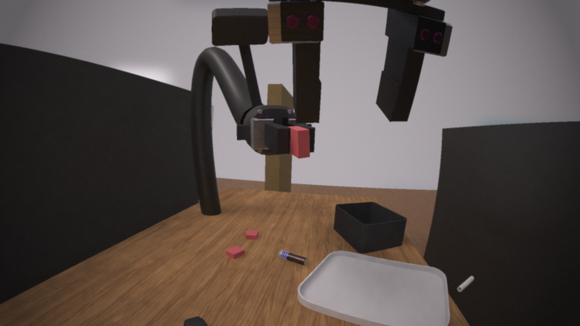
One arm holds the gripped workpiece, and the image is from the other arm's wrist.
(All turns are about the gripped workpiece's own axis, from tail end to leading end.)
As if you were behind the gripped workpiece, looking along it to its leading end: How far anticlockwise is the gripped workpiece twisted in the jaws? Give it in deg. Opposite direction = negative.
-4
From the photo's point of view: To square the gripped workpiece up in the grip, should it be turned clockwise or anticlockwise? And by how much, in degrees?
Clockwise, 4 degrees
